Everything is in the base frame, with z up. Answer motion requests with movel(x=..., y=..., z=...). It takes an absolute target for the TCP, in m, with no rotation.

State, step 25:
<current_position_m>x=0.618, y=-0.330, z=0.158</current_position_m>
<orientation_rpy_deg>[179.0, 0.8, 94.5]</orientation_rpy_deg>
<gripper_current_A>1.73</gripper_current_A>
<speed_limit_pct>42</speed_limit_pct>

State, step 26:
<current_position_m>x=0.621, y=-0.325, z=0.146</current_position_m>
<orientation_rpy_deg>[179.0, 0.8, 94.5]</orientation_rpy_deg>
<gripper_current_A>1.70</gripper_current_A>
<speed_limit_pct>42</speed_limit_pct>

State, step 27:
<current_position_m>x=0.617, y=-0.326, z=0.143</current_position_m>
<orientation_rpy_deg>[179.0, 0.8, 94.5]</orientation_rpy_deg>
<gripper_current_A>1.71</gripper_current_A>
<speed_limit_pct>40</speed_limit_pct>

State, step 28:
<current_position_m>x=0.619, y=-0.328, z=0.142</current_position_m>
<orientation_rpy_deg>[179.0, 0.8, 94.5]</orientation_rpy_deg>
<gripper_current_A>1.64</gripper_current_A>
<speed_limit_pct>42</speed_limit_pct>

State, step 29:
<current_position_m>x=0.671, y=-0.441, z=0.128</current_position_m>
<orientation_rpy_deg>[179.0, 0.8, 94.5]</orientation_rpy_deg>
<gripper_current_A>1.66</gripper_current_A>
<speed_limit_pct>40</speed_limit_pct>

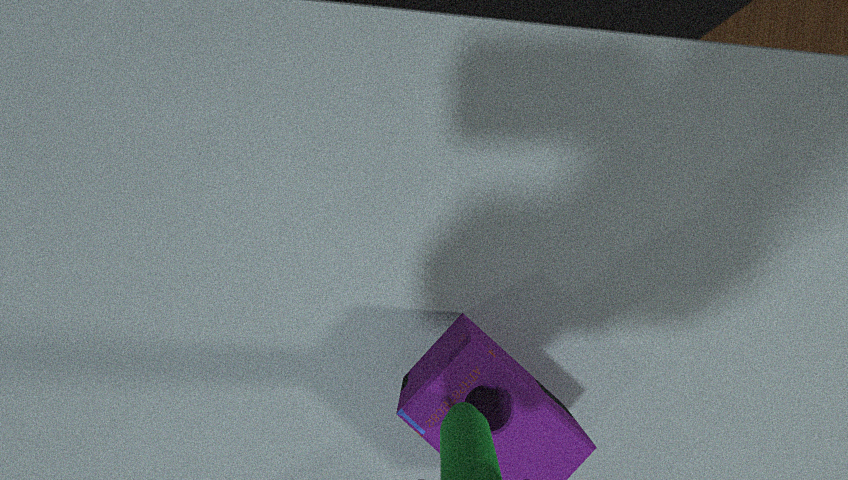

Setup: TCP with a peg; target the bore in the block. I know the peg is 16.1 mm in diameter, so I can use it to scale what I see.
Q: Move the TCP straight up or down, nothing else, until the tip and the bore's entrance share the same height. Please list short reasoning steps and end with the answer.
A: Now at x=0.671, y=-0.441, z=0.128
Move by x=0.000, y=0.000, z=-0.005
x: 0.671 + 0.000 = 0.671
y: -0.441 + 0.000 = -0.441
z: 0.128 - 0.005 = 0.123
=> movel(x=0.671, y=-0.441, z=0.123)

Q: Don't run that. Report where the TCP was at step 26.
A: x=0.621, y=-0.325, z=0.146

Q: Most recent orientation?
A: [179.0, 0.8, 94.5]
